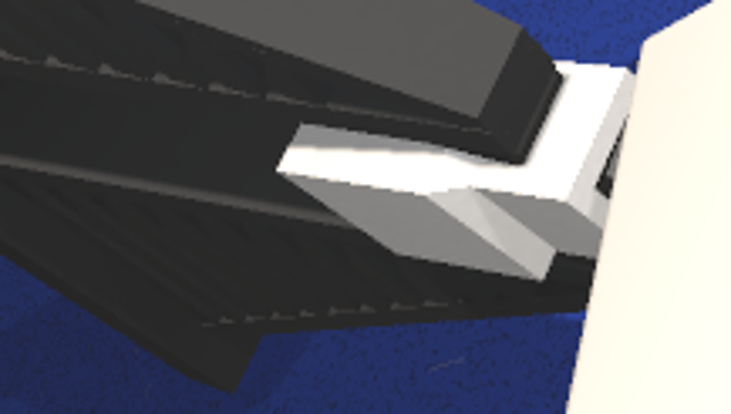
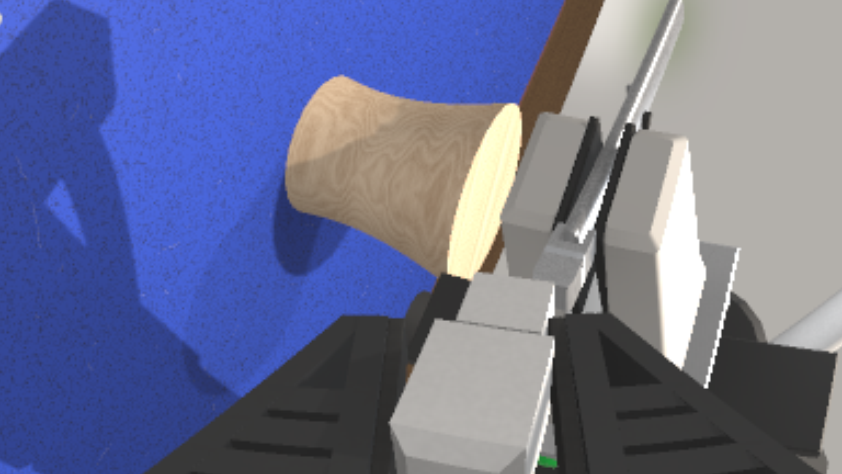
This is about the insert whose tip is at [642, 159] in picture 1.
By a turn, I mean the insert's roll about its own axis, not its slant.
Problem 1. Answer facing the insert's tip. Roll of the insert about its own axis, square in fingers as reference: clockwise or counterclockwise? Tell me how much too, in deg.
0°
